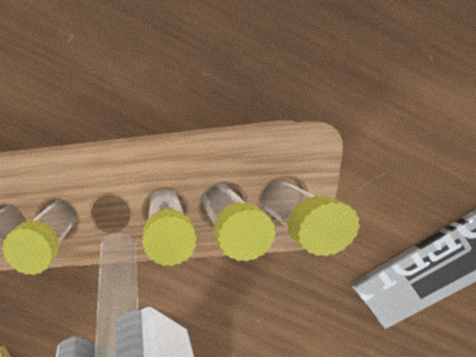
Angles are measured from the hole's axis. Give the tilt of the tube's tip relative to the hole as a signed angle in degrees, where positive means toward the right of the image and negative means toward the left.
-13°
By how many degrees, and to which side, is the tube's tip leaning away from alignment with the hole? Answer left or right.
13 degrees, left
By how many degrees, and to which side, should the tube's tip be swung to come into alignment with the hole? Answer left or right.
13 degrees, right
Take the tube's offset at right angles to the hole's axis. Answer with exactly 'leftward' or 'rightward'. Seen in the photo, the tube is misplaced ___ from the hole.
rightward
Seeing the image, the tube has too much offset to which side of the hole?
The right
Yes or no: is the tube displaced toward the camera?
No
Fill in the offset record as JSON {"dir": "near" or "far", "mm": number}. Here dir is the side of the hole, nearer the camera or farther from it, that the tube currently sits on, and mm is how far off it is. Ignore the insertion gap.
{"dir": "far", "mm": 3.9}
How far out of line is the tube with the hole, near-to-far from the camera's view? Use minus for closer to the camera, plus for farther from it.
+3.9 mm
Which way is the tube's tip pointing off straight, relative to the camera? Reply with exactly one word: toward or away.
toward
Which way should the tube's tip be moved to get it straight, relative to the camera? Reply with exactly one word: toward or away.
away
